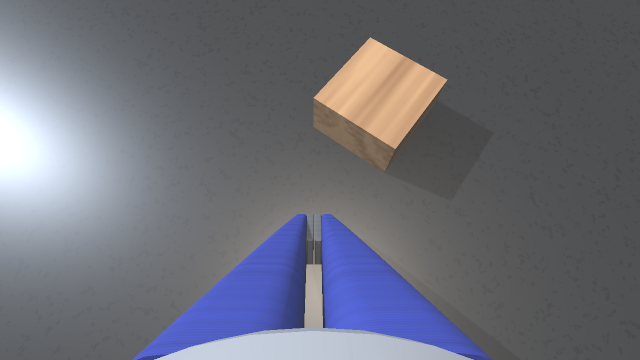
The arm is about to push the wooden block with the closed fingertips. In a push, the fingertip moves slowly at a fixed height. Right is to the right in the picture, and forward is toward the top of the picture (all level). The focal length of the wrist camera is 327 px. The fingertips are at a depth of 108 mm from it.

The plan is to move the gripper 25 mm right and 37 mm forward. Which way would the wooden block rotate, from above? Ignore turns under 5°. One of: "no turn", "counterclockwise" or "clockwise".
counterclockwise
